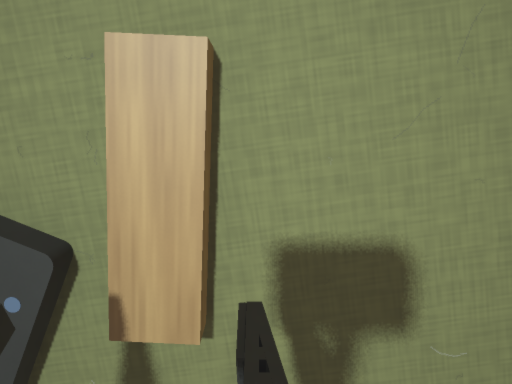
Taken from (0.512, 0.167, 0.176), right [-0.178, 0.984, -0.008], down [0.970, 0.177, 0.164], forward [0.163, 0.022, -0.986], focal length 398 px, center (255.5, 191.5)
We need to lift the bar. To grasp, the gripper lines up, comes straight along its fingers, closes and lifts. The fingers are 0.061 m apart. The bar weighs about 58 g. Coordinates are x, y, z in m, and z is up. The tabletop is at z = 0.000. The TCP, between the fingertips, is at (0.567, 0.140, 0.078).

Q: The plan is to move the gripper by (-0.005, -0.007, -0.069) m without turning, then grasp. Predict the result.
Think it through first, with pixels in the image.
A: Open fingertips: (93, 226) and (233, 226)
Their height above the table: 0.009 m
Way in: clear.
The fingers overlap it by 0.015 m from their tips.
Width at the pads: 0.038 m
Once gripped, the pads press on it head-on.
Weight: about 58 g
Center of mass: (161, 194)
The pads can hold that.
Answer: It's held firmly, and lifts cleanly.
